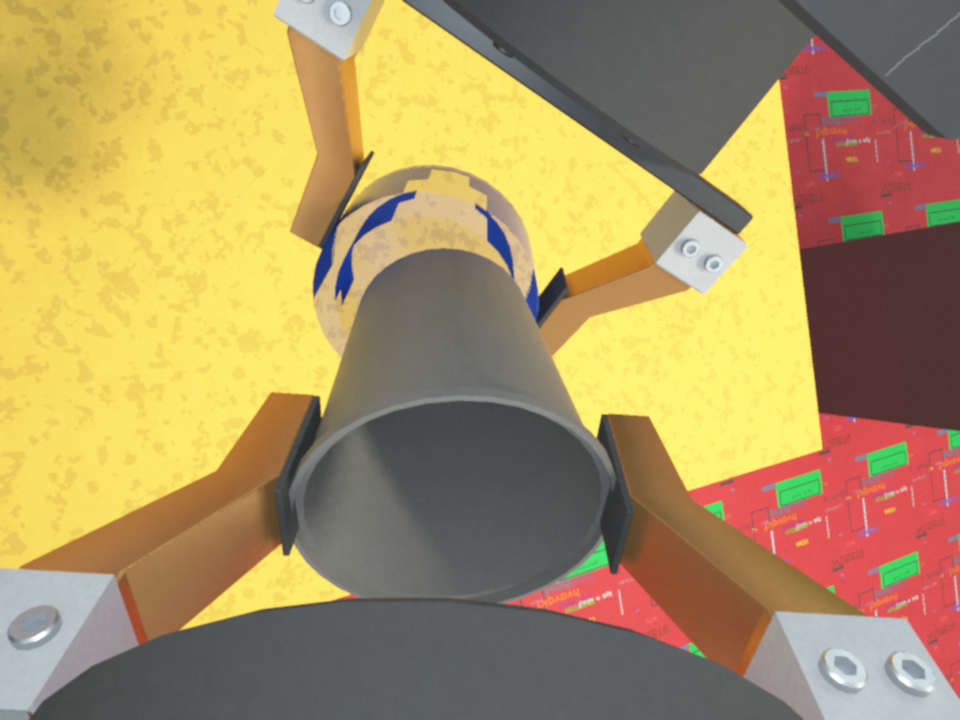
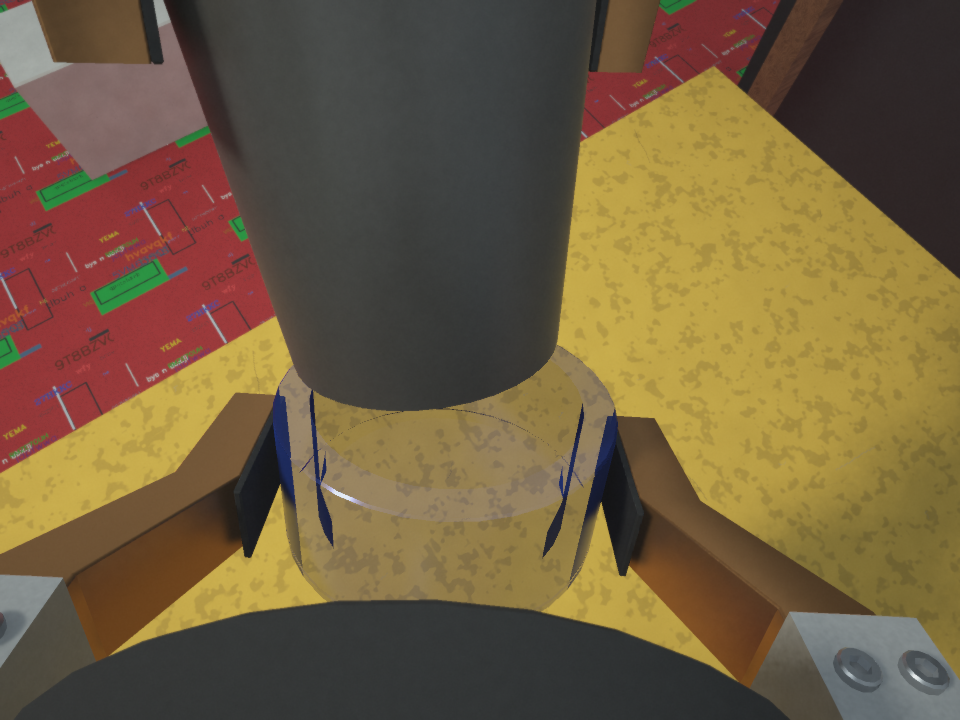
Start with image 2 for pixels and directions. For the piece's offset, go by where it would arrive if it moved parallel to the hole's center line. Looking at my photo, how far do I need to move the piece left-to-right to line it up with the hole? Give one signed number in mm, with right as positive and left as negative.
+4.4 mm
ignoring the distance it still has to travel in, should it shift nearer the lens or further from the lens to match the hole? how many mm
further from the lens, 3.9 mm
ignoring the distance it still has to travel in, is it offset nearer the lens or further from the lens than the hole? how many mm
nearer the lens, 3.9 mm
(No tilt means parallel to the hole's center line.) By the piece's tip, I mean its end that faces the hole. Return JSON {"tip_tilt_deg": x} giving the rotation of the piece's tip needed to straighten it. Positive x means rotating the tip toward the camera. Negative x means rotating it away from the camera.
{"tip_tilt_deg": -2}
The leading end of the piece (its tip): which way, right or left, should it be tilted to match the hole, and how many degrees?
Left, 8°
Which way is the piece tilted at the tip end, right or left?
Right
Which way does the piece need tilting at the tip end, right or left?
Left
